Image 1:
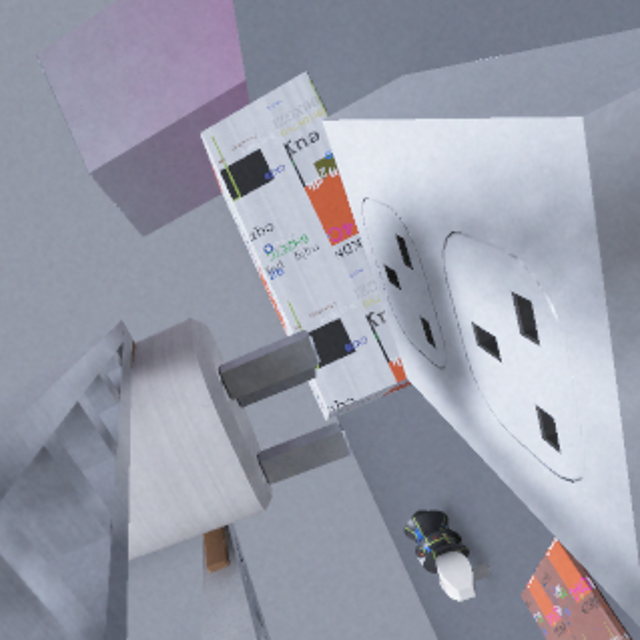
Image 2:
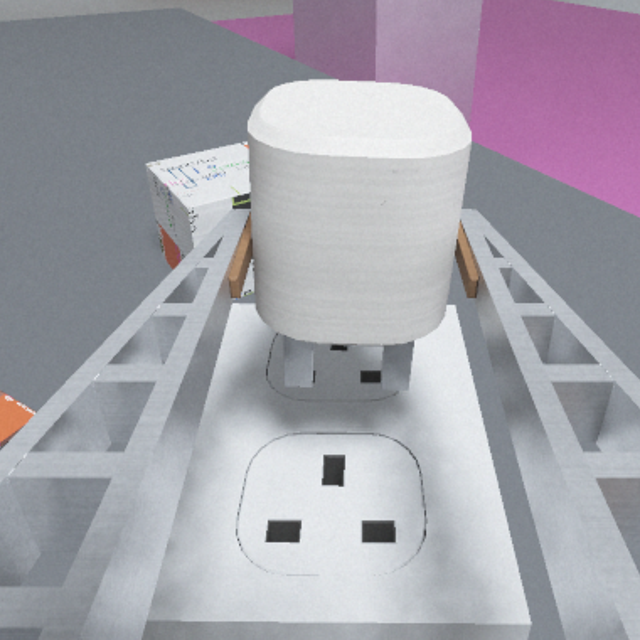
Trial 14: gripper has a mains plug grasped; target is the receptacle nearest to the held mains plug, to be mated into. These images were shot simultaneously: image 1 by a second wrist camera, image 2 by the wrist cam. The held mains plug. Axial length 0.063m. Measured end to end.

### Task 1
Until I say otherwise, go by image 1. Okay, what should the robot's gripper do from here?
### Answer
Tilt the mains plug's back end 2 degrees down in the image, pivoting on its tip. Shift the mains plug 11 mm down in the image and 13 mm toward the camera. Then guide it straight in.
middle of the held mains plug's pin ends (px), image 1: (319, 375)
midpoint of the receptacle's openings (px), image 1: (506, 355)
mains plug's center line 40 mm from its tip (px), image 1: (152, 443)
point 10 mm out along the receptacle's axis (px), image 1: (451, 379)
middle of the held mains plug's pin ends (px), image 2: (347, 356)
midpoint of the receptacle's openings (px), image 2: (332, 495)
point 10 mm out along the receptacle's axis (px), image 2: (331, 468)
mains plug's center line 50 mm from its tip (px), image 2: (356, 167)
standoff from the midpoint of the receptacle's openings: 30 mm
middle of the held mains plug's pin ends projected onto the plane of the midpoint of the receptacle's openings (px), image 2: (347, 442)
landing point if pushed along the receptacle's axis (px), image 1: (460, 311)
